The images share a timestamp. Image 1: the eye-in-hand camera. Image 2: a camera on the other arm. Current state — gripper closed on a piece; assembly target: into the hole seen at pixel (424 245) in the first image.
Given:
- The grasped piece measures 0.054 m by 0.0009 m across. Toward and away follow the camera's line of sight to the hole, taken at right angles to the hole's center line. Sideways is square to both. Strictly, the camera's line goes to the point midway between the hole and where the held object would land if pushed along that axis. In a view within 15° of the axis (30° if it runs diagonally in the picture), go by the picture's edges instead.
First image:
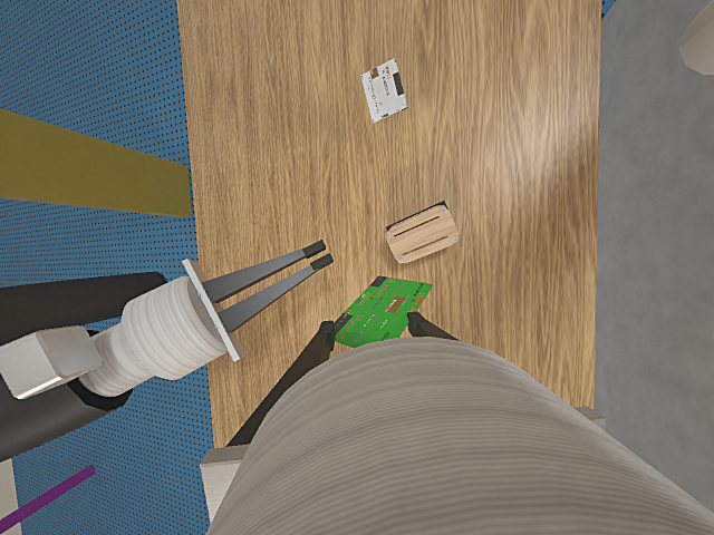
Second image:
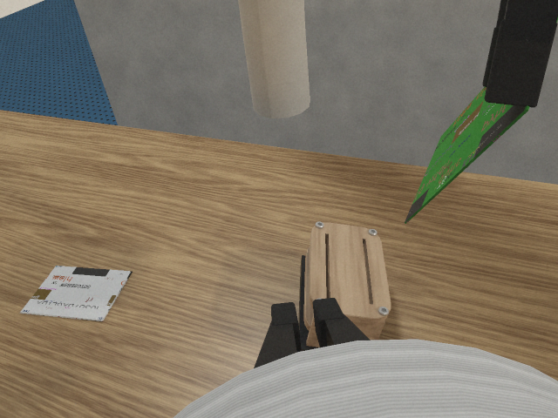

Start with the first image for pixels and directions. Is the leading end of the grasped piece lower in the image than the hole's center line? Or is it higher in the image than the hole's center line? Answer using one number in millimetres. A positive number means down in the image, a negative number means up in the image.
13.8
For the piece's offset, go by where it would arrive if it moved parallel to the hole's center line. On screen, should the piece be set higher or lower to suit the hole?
higher
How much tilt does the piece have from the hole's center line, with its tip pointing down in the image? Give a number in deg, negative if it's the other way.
-16.1
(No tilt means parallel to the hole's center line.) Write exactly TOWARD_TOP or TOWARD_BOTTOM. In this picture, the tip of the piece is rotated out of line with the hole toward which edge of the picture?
TOWARD_TOP
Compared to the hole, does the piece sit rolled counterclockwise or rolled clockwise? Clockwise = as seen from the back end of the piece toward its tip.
clockwise
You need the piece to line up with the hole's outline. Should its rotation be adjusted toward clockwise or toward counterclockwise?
It should be adjusted toward counterclockwise.
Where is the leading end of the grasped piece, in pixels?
[404, 279]
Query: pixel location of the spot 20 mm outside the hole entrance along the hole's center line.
[424, 249]
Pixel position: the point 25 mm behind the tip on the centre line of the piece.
[391, 295]
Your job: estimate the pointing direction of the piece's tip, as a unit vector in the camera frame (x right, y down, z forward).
[0.55, -0.50, 0.67]
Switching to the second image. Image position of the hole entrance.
[367, 269]
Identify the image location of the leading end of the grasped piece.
[424, 178]
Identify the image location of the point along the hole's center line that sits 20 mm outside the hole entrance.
[375, 245]
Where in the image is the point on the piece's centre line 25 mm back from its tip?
[450, 150]
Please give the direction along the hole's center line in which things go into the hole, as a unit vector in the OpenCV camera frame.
[-0.13, 0.77, 0.62]
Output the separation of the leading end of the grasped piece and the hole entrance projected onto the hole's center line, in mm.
83.9 mm
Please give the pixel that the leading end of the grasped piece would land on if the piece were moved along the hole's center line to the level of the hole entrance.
[378, 296]
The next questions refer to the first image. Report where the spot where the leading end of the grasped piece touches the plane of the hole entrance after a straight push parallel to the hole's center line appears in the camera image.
[409, 256]
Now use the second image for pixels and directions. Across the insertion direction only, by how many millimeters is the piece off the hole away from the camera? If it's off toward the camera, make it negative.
-18.2 mm
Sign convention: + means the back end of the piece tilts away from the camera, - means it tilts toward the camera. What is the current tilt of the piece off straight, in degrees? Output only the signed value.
-23.3
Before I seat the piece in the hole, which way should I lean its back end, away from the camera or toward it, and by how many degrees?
Away from the camera, by 23.3 degrees.
